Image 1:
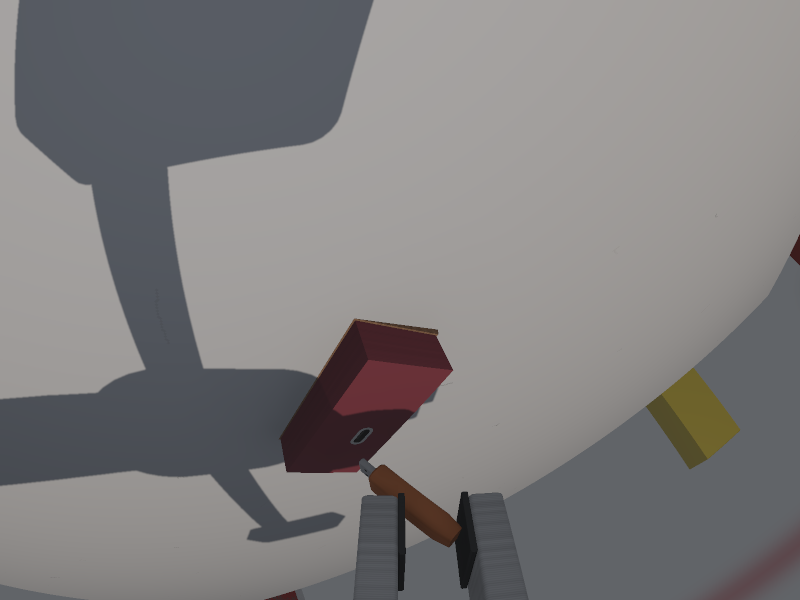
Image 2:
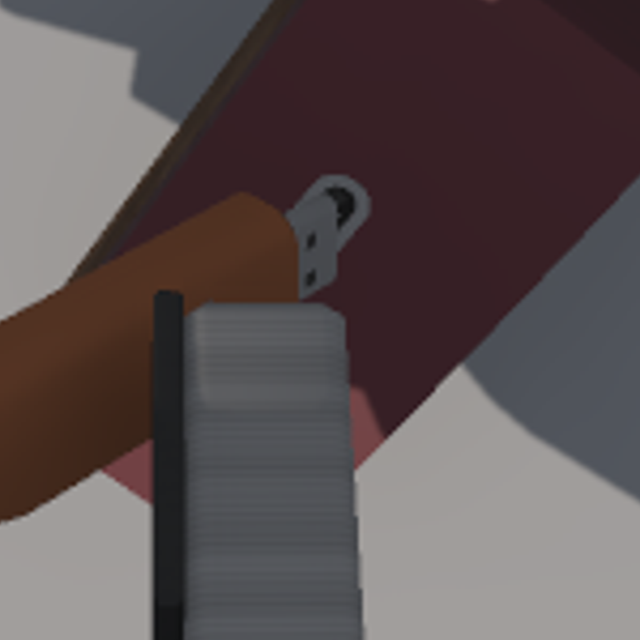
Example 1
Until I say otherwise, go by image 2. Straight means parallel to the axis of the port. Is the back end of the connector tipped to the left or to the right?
left

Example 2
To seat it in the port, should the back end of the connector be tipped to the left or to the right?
right

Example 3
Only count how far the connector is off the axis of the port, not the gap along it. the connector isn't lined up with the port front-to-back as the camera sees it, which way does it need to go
back, away from the camera

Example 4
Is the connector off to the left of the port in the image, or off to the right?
It's off to the right.

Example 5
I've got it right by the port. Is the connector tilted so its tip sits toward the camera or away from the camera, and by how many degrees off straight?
Tip toward the camera, 14°

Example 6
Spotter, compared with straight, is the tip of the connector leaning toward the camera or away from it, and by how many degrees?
Toward the camera, 14°

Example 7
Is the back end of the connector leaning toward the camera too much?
No

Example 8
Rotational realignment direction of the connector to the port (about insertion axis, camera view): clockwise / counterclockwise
clockwise

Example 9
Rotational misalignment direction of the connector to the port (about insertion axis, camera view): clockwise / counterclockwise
counterclockwise
